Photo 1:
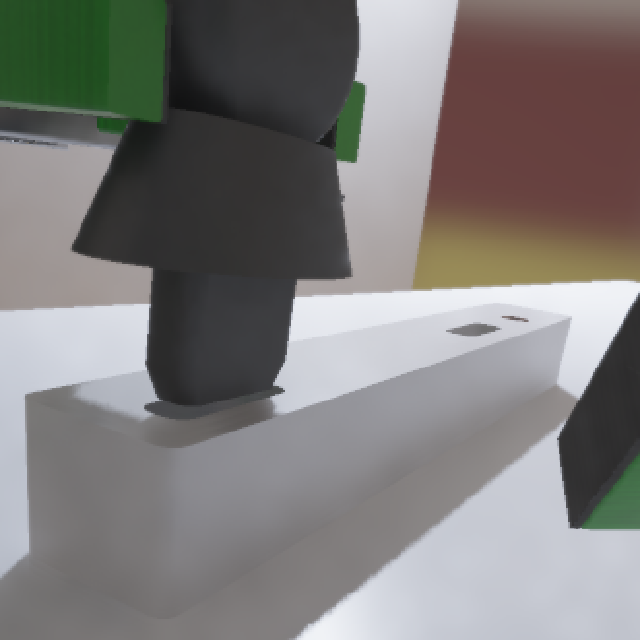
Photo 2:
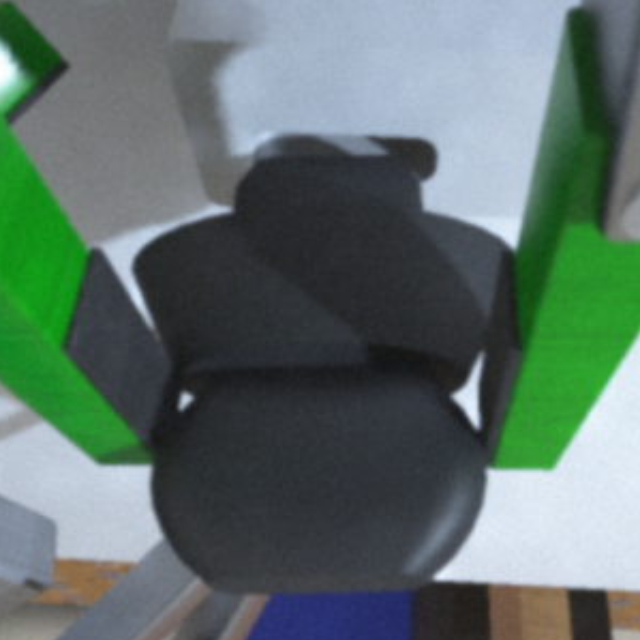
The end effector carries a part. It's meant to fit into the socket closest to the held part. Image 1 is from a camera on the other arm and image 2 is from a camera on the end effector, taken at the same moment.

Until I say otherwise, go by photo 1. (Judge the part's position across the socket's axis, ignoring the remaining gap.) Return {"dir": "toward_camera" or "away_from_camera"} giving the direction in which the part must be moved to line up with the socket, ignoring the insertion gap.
{"dir": "away_from_camera"}
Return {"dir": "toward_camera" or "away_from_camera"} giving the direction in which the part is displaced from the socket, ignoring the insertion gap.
{"dir": "toward_camera"}
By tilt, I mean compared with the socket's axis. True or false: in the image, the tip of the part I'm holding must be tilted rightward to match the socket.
True
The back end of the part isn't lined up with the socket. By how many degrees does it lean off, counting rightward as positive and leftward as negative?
+2.2°
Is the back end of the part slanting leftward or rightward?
It slants rightward.
